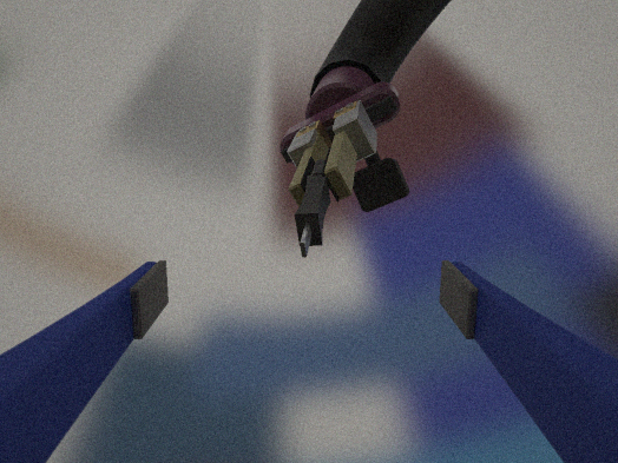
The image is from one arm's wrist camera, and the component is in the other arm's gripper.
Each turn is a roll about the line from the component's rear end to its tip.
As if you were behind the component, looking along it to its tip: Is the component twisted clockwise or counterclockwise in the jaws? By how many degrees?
counterclockwise, 22 degrees
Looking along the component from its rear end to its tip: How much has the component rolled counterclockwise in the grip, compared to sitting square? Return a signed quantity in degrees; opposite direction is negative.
22
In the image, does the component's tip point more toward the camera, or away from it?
toward
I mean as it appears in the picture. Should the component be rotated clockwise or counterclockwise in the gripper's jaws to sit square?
counterclockwise
